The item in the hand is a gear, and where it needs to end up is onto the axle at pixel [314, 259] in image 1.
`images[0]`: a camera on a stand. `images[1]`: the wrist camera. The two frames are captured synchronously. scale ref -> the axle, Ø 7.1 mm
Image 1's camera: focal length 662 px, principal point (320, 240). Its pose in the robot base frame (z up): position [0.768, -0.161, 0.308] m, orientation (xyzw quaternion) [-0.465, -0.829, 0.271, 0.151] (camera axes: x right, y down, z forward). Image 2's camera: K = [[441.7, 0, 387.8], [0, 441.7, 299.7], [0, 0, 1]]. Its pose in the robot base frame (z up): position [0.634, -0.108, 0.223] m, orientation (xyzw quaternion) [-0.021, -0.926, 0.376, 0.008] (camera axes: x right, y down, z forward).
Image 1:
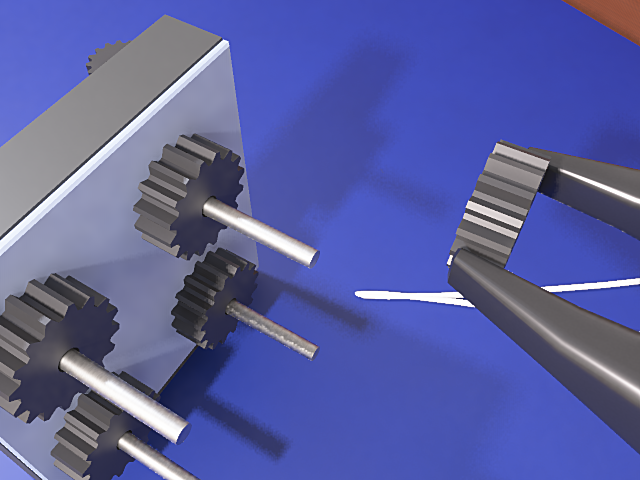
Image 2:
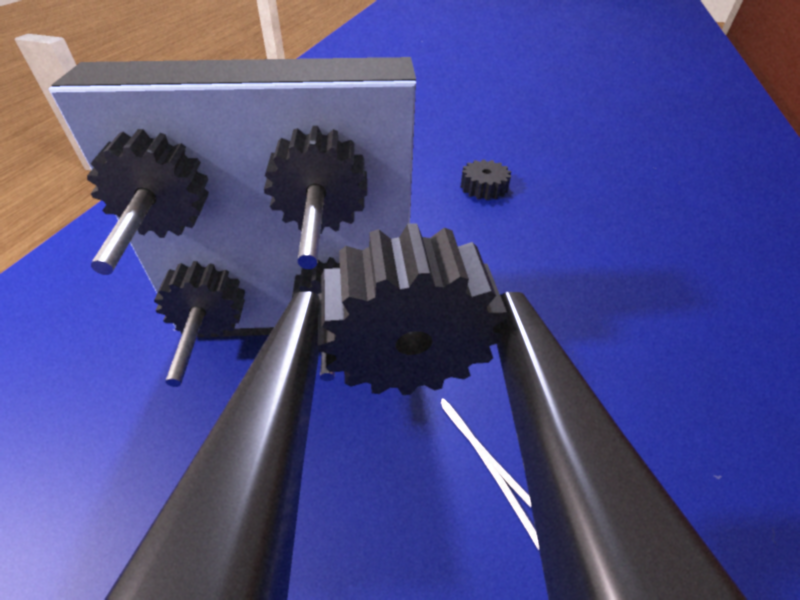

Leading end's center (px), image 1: (474, 204)
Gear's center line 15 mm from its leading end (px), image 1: (518, 221)
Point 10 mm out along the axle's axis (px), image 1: (339, 272)
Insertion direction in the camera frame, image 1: [-0.85, -0.42, 0.31]
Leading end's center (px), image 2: (404, 293)
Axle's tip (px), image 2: (307, 261)
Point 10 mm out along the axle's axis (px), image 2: (304, 280)
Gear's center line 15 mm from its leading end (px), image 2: (413, 338)
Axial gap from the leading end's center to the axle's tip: 41.3 mm
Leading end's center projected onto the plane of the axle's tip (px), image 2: (395, 203)
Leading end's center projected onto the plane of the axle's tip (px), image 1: (362, 155)
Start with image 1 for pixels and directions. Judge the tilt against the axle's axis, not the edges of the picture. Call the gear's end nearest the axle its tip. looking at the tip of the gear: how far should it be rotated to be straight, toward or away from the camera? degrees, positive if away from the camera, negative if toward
+2°
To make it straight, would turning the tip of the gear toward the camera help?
No
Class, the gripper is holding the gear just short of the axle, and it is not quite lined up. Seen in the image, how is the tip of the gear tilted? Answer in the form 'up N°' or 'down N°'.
down 3°
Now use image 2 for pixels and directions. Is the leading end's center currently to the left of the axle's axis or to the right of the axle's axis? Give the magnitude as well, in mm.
Right, 29.5 mm
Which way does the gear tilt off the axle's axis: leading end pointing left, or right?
Left
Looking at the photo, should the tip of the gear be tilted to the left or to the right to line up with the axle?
To the right.
